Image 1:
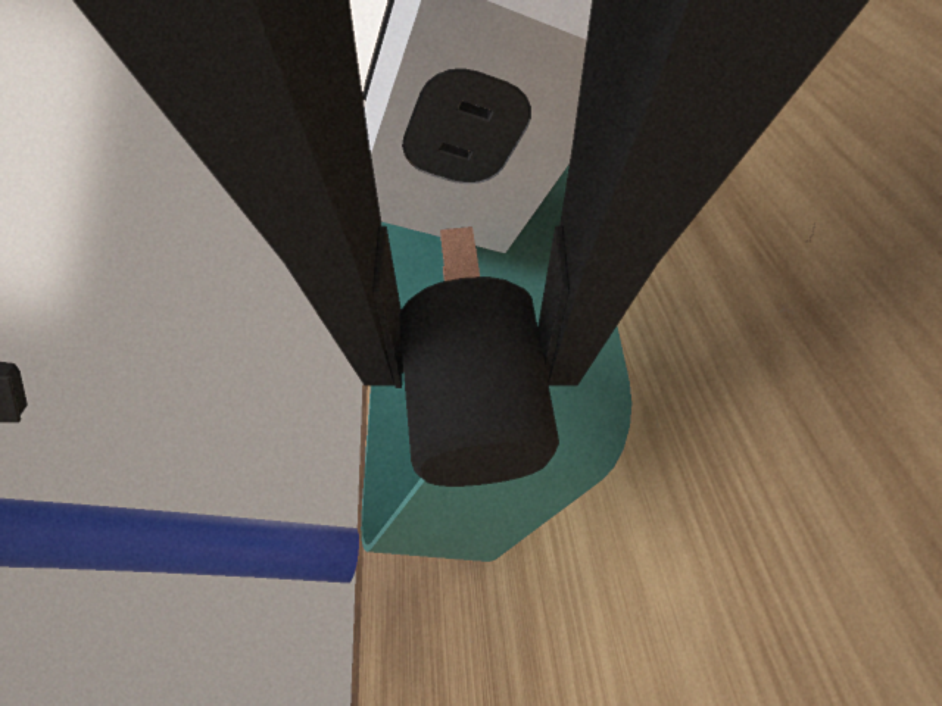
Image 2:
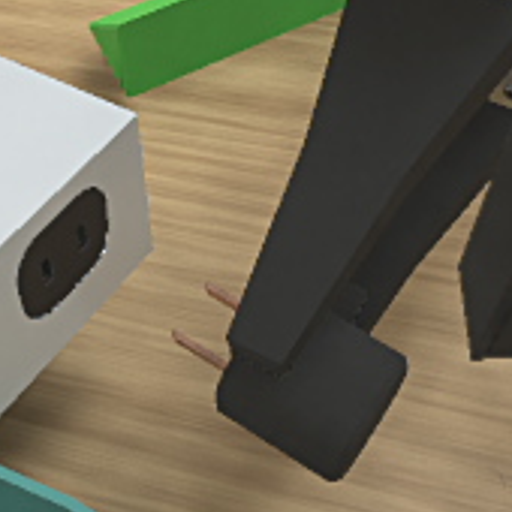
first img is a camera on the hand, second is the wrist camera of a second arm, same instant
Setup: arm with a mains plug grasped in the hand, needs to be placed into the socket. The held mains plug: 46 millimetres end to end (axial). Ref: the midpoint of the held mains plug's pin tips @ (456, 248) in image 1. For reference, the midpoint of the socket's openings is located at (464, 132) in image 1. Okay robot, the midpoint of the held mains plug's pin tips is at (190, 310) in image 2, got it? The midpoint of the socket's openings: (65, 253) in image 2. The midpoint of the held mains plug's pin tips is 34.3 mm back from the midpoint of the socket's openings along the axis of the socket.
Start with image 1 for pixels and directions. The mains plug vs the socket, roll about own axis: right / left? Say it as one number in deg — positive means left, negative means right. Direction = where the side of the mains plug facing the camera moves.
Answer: 21

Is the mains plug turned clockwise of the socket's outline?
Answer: No.
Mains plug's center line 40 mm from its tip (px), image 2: (350, 409)

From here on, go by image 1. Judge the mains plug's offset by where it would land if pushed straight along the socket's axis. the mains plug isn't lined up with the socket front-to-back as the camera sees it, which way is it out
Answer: forward, toward the camera

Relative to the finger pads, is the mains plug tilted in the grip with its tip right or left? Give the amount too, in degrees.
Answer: Left, 7°
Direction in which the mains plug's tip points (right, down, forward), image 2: [-0.82, -0.50, 0.27]
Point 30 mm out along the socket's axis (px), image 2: (173, 307)
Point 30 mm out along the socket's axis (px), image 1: (462, 233)
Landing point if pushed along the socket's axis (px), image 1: (459, 129)
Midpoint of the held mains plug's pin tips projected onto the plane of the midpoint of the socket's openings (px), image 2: (65, 248)
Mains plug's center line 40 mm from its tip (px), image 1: (482, 435)

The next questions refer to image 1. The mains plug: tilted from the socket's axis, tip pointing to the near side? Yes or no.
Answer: Yes

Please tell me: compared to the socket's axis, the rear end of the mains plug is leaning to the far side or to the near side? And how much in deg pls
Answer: Far side, 3°

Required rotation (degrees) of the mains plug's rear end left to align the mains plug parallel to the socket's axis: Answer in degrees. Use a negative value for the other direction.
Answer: 8

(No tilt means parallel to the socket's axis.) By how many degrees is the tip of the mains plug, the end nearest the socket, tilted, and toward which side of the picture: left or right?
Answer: 8° to the left

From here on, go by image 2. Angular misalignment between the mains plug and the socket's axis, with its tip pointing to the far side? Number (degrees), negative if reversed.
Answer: -7

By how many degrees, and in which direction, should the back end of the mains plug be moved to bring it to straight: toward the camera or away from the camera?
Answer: 7°, toward the camera
